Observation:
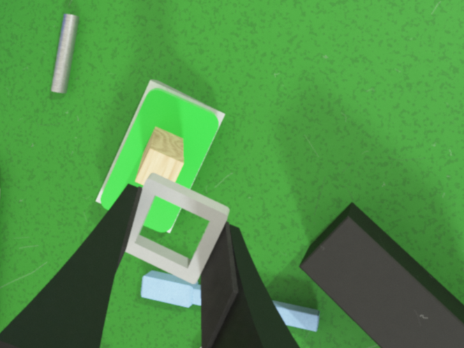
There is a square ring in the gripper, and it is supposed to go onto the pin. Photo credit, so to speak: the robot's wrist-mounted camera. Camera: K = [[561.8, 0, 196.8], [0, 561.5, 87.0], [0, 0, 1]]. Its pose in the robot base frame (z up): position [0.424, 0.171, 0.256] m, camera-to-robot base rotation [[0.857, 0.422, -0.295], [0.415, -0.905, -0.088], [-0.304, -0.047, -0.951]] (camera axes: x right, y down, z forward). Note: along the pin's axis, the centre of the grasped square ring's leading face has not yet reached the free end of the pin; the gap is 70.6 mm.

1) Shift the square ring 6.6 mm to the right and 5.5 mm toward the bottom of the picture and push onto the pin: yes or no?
No. That move goes the wrong way. Tilt the square ring's rear end 13° to the right and 9° toward the top of the picture, pivoting on its leading end. Move the square ring 6.6 mm to the left and 5.5 mm toward the bottom of the picture. Then push it straight on.
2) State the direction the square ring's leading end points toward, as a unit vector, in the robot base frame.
[-0.22, 0.23, -0.95]
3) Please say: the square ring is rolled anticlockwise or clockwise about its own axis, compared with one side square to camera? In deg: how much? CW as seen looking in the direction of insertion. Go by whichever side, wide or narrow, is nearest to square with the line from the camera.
1° anticlockwise
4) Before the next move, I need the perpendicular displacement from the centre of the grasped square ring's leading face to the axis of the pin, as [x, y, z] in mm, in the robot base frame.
[-3.5, -7.8, 1.4]
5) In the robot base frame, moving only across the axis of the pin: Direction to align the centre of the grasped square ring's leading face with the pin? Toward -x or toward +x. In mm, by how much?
3.5 mm -x
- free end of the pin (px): [159, 172]
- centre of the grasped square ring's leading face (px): [175, 224]
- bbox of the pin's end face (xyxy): [134, 148, 183, 196]
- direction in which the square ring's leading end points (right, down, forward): [0.20, -0.26, 0.95]
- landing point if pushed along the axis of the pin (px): [177, 157]
